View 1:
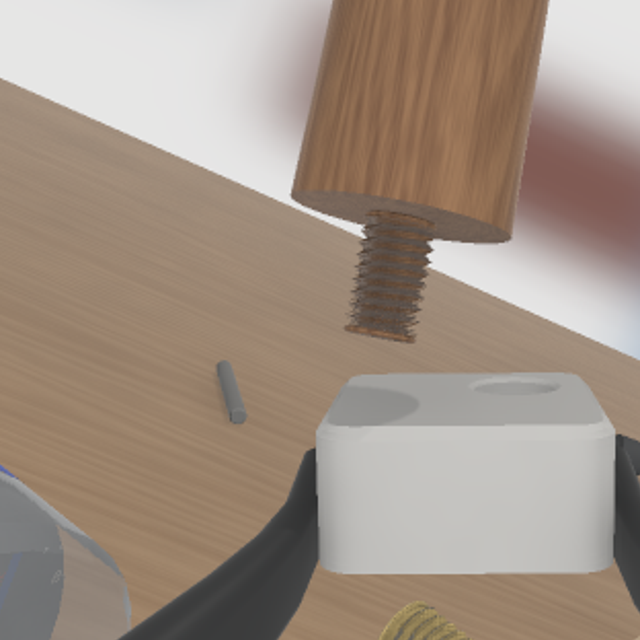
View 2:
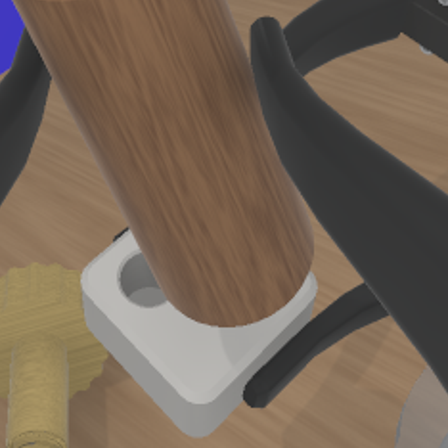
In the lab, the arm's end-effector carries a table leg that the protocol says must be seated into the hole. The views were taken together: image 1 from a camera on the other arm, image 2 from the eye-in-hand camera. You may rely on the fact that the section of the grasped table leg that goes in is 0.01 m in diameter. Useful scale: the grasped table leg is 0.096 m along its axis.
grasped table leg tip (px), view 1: (379, 337)
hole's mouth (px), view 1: (514, 385)
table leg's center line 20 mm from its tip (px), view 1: (407, 186)
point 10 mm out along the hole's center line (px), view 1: (514, 314)
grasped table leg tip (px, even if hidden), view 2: (250, 288)
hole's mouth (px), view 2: (149, 276)
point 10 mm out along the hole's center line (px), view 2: (148, 251)
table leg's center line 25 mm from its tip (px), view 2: (220, 219)
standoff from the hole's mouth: 0.8 cm
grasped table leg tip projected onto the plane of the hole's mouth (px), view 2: (247, 309)
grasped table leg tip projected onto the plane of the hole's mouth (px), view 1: (380, 400)

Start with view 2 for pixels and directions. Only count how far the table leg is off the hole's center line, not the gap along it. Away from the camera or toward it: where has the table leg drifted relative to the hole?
Toward it

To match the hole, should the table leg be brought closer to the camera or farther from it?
Farther

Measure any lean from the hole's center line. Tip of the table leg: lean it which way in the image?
Left

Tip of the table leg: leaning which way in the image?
Right

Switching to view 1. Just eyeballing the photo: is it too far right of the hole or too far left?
It's too far left.
